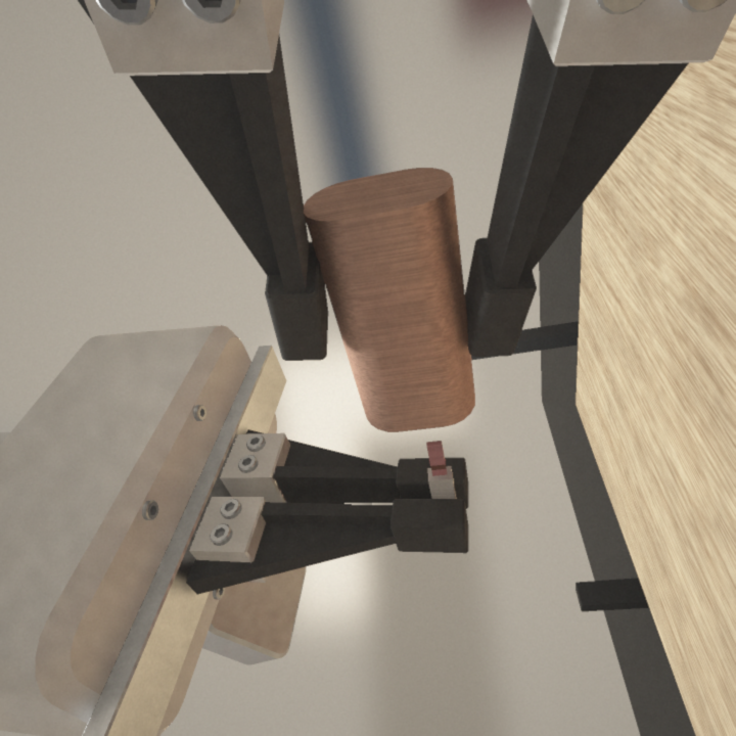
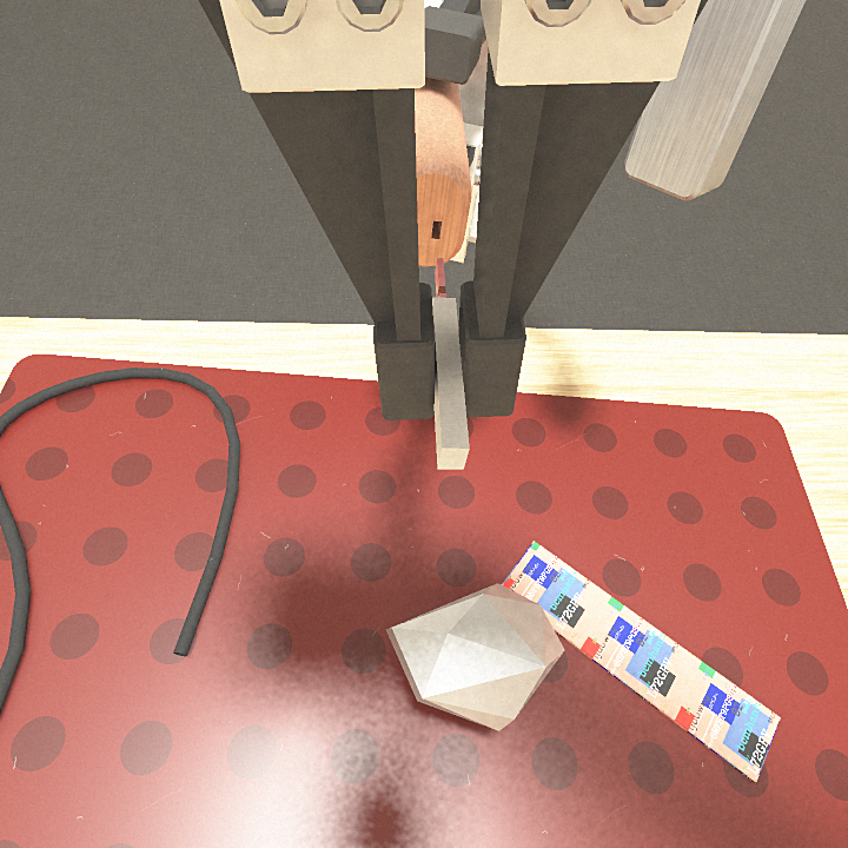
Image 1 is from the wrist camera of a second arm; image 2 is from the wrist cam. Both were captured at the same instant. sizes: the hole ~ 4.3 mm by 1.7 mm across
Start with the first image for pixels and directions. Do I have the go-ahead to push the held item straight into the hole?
Yes. It's lined up and straight, so push it straight in.
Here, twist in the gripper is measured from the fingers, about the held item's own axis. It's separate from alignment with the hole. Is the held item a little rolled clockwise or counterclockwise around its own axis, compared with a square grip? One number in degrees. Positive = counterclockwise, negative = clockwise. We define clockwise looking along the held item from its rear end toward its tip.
-6
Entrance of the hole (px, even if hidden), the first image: (428, 413)
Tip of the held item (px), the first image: (434, 443)
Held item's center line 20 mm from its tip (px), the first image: (443, 491)
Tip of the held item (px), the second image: (438, 265)
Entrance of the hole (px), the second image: (436, 230)
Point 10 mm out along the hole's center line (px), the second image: (438, 263)
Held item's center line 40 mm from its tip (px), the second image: (451, 436)
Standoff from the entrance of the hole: 11 mm
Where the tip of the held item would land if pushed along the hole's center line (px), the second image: (436, 230)
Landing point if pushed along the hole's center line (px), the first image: (428, 413)
